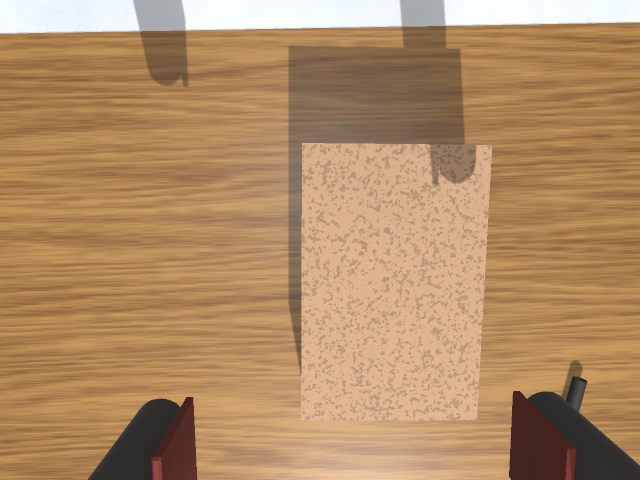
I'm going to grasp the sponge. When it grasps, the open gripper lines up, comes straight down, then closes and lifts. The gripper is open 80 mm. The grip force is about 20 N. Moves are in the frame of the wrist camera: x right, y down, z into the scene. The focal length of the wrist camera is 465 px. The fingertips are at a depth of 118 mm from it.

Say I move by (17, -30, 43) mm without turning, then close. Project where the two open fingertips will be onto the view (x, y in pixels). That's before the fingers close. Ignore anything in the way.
(277, 299) and (507, 295)

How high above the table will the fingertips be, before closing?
36 mm

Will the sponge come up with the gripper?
No.

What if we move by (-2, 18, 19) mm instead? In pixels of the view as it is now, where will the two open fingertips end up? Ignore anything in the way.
(204, 475) and (476, 469)

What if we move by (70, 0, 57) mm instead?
(423, 375) and (634, 371)

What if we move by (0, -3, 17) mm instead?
(211, 403) and (486, 397)

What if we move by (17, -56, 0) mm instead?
(262, 217) and (576, 214)
